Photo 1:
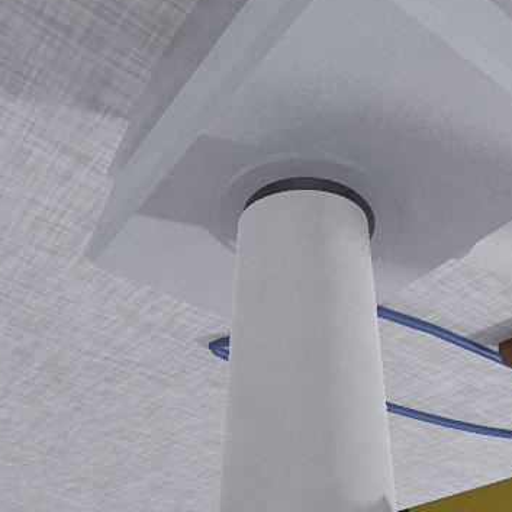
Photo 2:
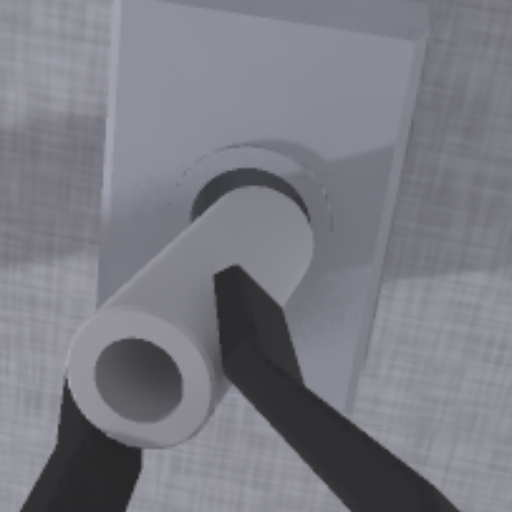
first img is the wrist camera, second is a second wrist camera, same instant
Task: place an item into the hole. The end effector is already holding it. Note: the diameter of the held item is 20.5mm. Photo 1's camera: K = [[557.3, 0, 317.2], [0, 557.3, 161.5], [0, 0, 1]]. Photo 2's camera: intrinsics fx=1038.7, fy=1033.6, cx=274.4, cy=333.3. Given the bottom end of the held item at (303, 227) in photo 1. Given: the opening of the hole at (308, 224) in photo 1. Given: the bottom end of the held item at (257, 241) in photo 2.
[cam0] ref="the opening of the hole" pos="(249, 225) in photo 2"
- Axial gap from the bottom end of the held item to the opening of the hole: 2.8 mm

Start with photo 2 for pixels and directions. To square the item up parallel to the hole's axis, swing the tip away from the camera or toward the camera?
Toward

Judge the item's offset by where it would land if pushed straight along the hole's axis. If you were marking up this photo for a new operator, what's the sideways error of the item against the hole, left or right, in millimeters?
Right, 2.2 mm

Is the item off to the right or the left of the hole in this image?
The right

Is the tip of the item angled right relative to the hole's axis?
Yes

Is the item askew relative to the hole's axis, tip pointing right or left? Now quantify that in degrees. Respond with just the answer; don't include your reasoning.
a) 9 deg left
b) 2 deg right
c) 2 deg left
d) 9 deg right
d
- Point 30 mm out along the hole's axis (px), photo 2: (224, 298)

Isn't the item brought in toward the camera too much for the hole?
No

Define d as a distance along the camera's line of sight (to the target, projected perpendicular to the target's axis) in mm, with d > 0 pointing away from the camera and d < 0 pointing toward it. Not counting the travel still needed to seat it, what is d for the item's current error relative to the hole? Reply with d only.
1.2
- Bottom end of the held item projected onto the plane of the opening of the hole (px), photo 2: (259, 235)
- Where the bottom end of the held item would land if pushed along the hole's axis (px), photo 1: (304, 214)
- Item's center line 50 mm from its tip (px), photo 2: (165, 350)
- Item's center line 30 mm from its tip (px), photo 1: (306, 432)
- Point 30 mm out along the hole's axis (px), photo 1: (295, 405)
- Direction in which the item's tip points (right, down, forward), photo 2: [0.24, -0.38, 0.89]

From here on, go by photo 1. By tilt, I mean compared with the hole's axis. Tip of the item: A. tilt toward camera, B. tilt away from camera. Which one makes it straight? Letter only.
B

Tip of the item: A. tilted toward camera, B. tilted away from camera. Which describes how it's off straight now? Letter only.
A

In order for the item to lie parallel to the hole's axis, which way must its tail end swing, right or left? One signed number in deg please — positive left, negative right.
+4
